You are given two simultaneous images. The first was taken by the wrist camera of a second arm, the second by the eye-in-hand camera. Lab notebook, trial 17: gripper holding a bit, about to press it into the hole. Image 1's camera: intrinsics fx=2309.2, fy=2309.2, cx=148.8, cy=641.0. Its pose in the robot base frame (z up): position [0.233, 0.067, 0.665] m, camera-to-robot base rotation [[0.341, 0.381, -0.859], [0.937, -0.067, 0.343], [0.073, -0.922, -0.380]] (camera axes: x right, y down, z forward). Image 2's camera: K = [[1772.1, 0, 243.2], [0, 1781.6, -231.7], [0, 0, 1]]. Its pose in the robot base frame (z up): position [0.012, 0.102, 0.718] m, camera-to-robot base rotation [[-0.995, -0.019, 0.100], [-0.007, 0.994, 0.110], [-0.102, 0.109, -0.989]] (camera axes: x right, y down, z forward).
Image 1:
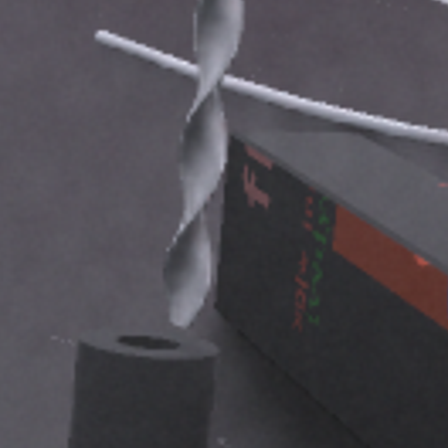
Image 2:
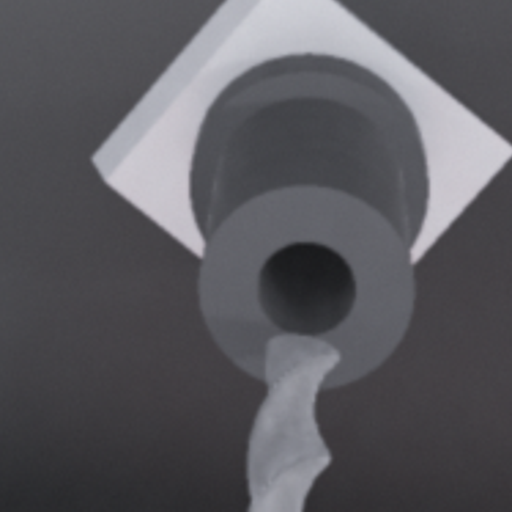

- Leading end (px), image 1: [181, 321]
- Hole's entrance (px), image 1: [148, 342]
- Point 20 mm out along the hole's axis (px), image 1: [168, 144]
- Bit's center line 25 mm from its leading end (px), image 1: [211, 73]
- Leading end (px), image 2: [303, 351]
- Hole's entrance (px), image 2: [306, 289]
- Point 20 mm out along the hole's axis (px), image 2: [302, 448]
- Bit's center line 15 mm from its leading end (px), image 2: [286, 475]
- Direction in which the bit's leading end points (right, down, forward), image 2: [0.10, -0.15, 0.98]
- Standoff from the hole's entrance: 2.3 mm
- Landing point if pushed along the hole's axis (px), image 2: [303, 334]
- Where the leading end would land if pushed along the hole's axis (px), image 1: [179, 343]
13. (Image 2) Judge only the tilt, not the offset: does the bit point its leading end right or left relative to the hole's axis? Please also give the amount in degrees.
Right, 3°
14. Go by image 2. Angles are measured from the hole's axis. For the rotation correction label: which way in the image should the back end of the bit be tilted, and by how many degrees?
Right, 3°
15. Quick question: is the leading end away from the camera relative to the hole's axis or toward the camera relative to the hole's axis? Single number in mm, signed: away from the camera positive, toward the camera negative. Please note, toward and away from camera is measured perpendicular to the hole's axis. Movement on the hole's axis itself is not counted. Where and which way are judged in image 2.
3.3
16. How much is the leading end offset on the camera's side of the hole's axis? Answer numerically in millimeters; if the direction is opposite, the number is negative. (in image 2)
-3.3
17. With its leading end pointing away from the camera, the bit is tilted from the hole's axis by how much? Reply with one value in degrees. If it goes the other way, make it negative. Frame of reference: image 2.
0
